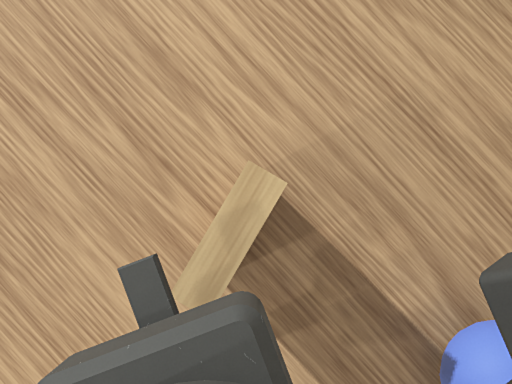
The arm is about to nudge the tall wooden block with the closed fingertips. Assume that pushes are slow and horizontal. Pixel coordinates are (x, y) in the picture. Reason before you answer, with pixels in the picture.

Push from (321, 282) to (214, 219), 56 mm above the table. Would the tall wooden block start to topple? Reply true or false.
Center of mass: (234, 230)
The push is 56 mm up, and the edge of the base is 8 mm past the center of mass.
Tipping takes table friction over about 0.1, and most tables have more.
Answer: true
